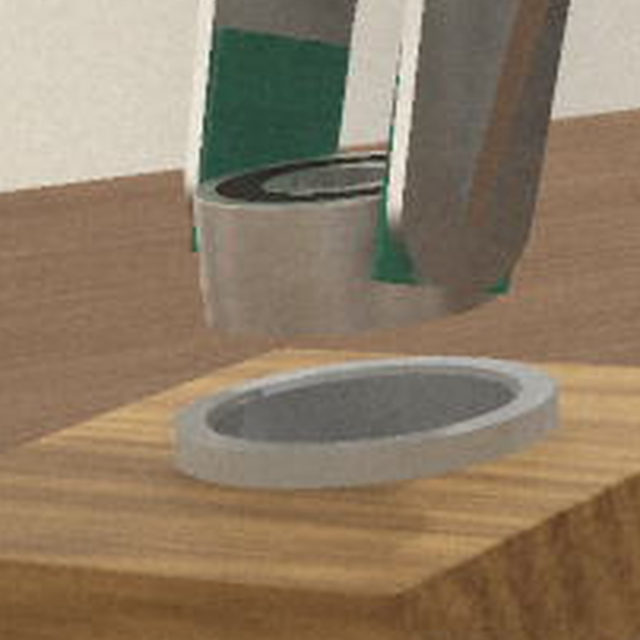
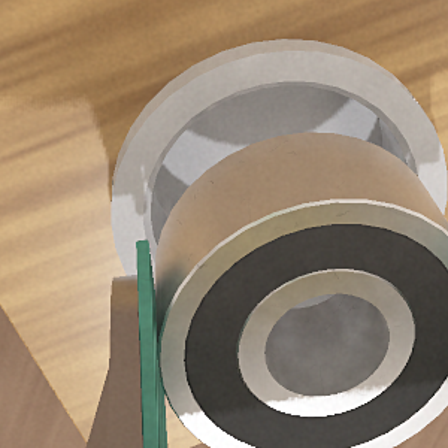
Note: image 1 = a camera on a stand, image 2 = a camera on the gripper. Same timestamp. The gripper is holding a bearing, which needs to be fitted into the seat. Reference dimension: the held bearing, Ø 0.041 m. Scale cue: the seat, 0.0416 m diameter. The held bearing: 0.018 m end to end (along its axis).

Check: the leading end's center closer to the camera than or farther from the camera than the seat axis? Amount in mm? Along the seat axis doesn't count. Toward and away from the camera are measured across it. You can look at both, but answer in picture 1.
0.0 mm
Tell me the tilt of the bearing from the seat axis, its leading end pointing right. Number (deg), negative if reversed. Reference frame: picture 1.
0
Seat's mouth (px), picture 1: (364, 402)
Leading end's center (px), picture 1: (354, 302)
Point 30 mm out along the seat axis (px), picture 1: (344, 191)
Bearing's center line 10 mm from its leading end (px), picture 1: (348, 231)
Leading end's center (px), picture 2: (301, 263)
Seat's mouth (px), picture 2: (284, 210)
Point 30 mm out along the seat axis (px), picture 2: (324, 335)
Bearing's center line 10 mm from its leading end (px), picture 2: (315, 307)
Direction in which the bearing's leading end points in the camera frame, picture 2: [-0.17, -0.39, 0.91]
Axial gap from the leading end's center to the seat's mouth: 14.3 mm
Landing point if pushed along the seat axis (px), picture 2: (284, 210)
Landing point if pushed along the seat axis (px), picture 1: (364, 402)
